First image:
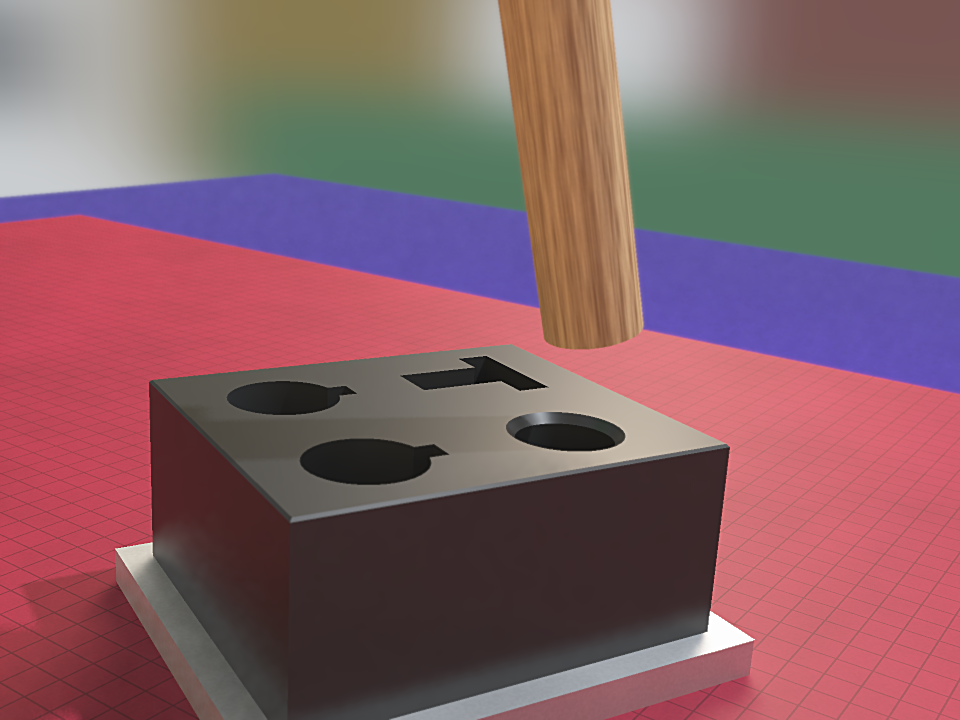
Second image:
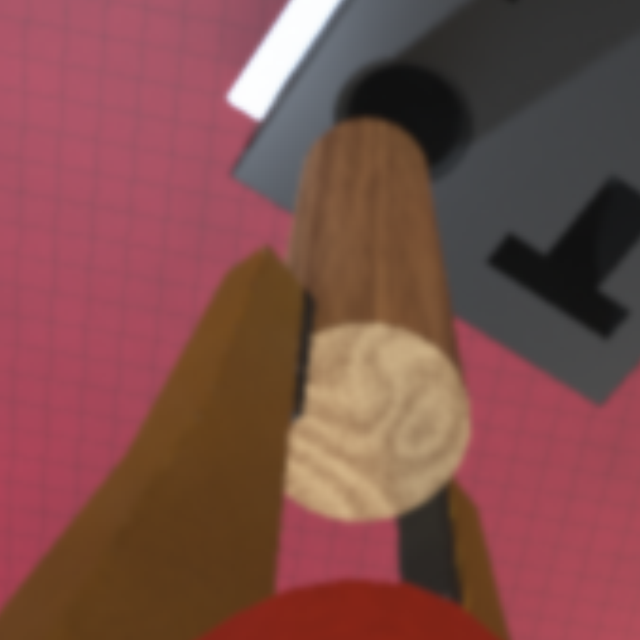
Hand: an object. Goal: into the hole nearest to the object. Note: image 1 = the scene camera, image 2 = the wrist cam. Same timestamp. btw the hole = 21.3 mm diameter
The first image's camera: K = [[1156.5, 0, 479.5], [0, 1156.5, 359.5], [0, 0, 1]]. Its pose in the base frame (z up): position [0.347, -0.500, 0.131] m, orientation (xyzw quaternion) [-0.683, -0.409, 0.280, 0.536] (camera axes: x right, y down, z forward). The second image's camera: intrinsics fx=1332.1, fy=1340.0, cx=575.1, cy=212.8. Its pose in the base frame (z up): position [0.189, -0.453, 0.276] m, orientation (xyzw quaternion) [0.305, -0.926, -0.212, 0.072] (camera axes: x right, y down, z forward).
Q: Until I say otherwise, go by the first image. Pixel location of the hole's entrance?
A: (565, 430)
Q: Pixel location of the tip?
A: (593, 330)
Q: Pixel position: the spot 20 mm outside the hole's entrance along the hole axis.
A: (572, 339)
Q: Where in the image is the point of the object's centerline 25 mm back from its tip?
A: (579, 213)
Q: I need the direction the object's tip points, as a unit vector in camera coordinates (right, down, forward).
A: [0.15, 0.92, 0.36]
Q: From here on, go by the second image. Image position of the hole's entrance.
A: (403, 123)
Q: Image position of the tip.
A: (365, 180)
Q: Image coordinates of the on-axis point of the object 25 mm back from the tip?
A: (365, 222)
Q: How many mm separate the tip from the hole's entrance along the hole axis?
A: 22 mm
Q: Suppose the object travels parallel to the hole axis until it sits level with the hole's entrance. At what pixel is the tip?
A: (382, 129)
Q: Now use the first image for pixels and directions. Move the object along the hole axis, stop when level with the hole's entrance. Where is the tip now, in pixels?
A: (584, 432)
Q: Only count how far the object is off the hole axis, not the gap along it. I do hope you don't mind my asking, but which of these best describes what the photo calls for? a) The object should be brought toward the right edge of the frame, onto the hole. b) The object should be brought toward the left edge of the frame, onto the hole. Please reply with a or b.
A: b
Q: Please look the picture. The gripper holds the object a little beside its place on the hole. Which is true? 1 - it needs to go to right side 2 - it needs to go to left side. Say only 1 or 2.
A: 2
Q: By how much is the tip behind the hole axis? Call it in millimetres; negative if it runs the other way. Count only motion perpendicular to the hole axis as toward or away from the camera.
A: 0
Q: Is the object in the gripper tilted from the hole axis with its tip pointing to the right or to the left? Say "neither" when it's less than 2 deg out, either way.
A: Right
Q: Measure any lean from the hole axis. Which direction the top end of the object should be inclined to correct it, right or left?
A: It should be inclined to the right.
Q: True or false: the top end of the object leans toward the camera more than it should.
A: True
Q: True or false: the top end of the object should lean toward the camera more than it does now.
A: False
